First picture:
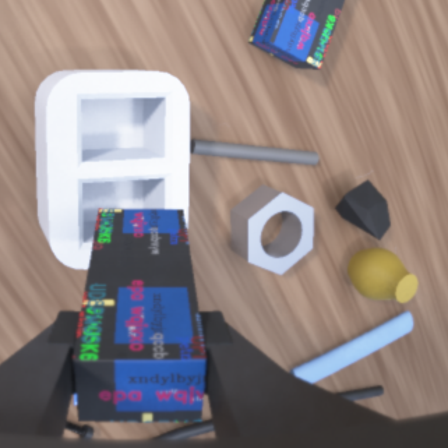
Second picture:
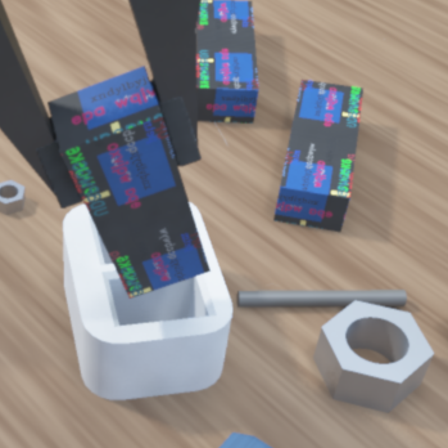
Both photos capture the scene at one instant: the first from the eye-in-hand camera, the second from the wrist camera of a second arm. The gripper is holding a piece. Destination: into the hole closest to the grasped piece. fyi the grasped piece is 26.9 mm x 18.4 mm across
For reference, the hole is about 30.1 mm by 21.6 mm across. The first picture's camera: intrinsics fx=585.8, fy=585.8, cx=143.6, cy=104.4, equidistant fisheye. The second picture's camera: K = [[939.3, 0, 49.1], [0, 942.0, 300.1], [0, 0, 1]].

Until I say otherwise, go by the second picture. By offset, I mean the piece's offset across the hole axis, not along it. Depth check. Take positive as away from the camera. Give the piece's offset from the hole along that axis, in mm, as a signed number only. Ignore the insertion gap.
-2.7
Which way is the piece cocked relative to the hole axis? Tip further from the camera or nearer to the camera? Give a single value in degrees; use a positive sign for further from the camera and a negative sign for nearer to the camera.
14
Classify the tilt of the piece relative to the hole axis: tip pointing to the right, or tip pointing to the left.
Right
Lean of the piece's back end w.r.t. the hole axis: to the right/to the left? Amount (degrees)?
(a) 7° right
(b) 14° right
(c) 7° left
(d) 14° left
d
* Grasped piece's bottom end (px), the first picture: (141, 233)
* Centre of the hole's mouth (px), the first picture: (126, 211)
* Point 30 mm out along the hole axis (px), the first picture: (154, 237)
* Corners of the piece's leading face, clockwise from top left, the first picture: (98, 207), (183, 207), (182, 258), (100, 258)
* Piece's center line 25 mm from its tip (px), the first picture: (140, 273)
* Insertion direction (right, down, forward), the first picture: [-0.31, -0.08, 0.95]
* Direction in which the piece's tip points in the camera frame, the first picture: [0.00, -0.25, 0.97]
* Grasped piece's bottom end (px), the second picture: (162, 262)
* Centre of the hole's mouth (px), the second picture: (158, 293)
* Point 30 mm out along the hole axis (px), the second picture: (163, 227)
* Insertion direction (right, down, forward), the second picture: [0.03, 0.68, 0.74]
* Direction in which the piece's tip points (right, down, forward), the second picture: [0.30, 0.49, 0.82]
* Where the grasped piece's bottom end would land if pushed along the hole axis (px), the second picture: (159, 299)
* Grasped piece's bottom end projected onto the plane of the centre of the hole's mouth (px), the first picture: (126, 219)
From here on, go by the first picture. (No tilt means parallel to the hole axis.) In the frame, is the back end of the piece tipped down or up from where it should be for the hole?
down
